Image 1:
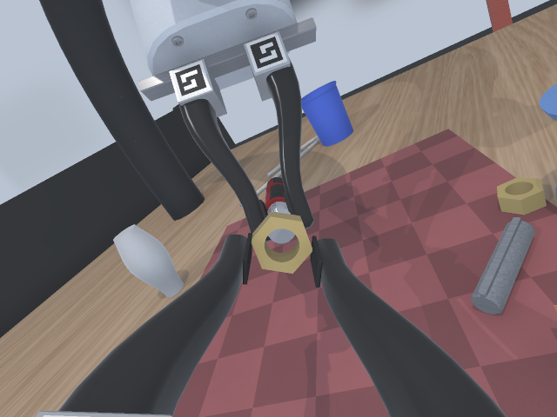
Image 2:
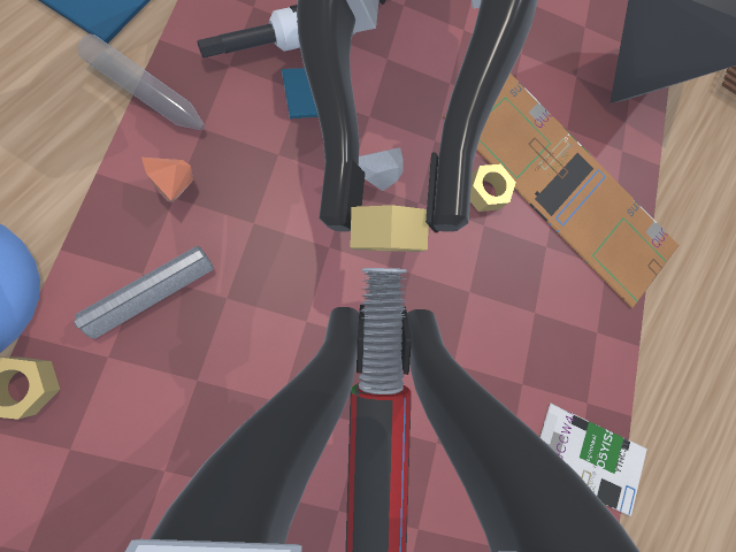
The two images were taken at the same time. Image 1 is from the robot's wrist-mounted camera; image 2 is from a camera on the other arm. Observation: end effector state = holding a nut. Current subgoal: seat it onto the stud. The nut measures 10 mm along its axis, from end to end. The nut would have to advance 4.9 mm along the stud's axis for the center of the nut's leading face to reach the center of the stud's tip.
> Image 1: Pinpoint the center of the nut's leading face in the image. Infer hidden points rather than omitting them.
(281, 237)

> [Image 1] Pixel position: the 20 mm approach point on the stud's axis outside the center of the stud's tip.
(283, 246)

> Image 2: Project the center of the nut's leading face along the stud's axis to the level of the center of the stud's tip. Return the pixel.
(386, 268)

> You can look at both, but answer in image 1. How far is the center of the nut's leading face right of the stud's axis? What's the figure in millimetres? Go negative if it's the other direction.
0

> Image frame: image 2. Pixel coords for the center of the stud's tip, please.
(384, 268)

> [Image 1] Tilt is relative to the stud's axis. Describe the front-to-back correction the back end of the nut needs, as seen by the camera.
Leaning away from the camera

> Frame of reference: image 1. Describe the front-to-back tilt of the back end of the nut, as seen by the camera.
Leaning toward the camera

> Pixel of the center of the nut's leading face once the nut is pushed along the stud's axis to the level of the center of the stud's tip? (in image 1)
(281, 233)

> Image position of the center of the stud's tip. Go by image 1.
(281, 230)

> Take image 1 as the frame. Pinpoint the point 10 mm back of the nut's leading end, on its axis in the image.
(281, 245)

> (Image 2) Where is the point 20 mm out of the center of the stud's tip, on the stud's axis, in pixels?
(386, 191)

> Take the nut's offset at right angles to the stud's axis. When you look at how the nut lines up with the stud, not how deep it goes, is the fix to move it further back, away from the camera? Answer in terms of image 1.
No

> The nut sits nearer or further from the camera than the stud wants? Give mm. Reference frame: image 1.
Further, 2 mm.

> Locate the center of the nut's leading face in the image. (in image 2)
(387, 250)
